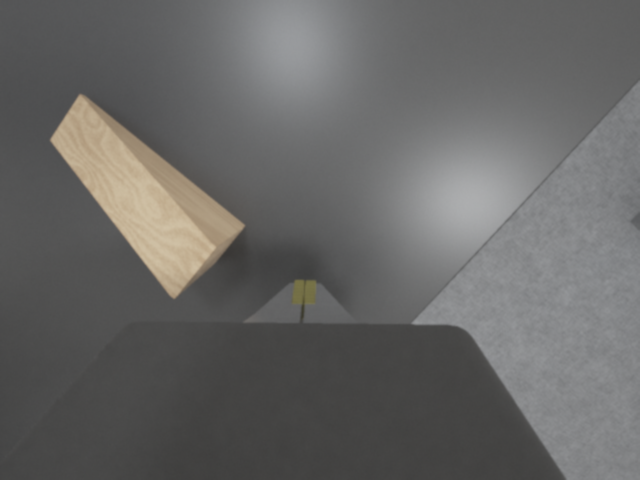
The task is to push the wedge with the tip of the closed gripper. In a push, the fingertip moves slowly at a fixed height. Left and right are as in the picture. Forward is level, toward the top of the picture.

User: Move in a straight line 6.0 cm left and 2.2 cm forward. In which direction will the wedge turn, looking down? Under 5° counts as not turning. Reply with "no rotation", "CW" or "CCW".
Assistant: CW

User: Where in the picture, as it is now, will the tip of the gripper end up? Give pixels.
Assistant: (180, 244)

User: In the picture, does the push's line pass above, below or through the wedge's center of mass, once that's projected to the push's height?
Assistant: Below it

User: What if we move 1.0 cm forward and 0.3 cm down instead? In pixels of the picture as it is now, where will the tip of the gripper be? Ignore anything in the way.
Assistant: (305, 266)

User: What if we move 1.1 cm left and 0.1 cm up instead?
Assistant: (283, 288)
